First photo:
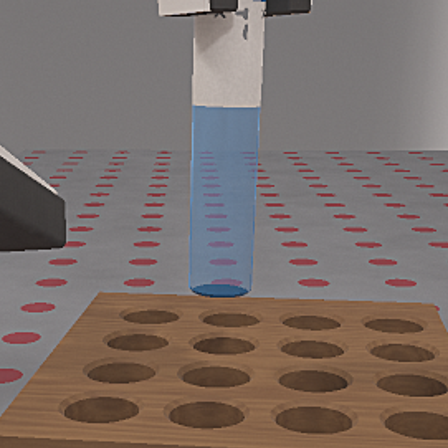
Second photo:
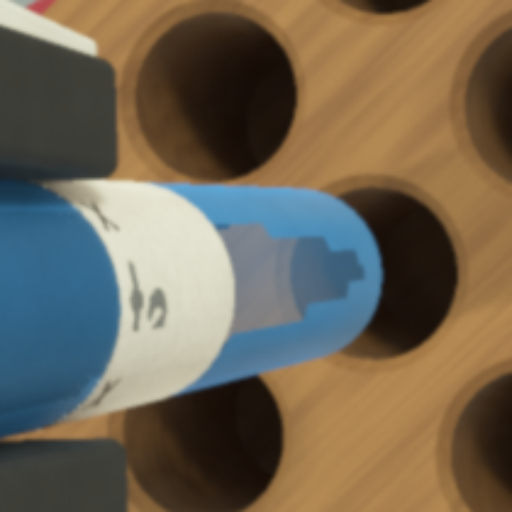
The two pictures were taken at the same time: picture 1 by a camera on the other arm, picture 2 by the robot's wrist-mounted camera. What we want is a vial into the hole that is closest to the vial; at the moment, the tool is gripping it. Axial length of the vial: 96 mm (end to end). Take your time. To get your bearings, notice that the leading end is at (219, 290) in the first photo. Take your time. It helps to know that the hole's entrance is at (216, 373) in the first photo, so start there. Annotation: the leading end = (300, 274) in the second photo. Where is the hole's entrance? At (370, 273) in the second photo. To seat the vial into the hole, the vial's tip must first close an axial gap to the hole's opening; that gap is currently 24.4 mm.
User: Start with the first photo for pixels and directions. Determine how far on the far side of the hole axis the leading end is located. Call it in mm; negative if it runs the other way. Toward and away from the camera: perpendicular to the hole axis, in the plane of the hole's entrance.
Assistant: -0.6
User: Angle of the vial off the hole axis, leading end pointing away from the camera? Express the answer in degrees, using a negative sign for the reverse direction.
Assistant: -1.3
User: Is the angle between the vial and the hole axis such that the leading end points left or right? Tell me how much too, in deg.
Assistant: 1.2° left
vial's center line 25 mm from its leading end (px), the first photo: (223, 198)
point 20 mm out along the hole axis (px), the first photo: (217, 305)
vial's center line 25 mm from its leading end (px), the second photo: (222, 282)
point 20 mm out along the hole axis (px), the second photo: (321, 273)
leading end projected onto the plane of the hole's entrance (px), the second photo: (362, 274)
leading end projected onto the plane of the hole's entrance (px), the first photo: (218, 374)
